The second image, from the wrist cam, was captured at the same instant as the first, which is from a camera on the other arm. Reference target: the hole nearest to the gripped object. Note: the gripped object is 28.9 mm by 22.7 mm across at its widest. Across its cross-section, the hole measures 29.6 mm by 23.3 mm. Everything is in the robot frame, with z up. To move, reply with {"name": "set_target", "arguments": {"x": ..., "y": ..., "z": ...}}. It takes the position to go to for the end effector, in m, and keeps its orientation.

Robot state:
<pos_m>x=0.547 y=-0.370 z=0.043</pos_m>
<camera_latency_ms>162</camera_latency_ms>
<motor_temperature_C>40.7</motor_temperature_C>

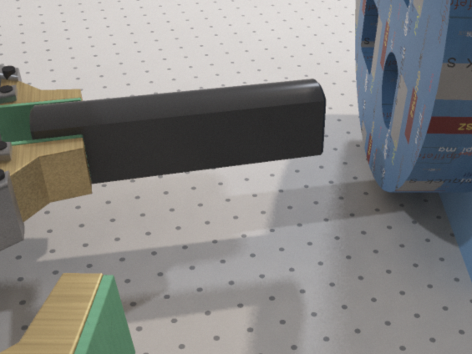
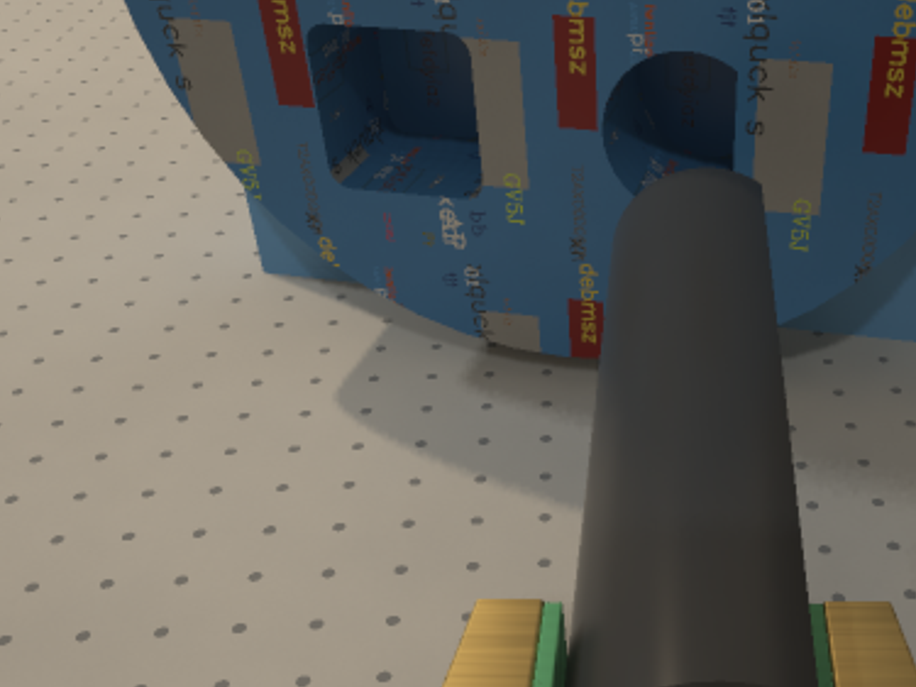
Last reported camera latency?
162 ms
